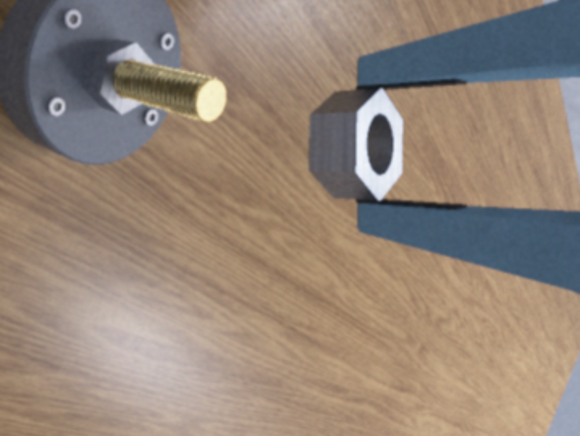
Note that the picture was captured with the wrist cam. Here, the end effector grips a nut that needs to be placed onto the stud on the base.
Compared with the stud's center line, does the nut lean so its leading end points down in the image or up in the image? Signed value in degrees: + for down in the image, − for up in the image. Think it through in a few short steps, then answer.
Leading end at (332, 144)
10 mm back along its center line: (379, 144)
If it were straight, that would be at (377, 156)
The difference has a component of 12.6 px up in the image
At about 5.14 px/mm, that's 12.6 / 5.14 = 2.5 mm
Its tail end leans asin(2.5 / 10) = 14° that way, so its leading end points down in the image
Answer: 14
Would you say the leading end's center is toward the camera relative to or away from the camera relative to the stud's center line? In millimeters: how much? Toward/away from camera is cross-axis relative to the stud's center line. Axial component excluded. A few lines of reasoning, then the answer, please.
Leading end at (332, 144), stud at (211, 100)
Gap along the axis ≈ 40.6 mm
Pushed straight on, it lands at (193, 105)
Its miss has a component of 16.3 px toward the camera
Scale that way ≈ 2.57 px/mm
Offset = 16.3 / 2.57 = 6.3 mm
Answer: toward, 6.3 mm
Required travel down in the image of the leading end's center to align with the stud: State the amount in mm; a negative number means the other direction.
-2.5
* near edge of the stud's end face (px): (197, 96)
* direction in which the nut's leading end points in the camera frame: [-0.70, 0.00, 0.72]
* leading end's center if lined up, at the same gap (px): (350, 136)
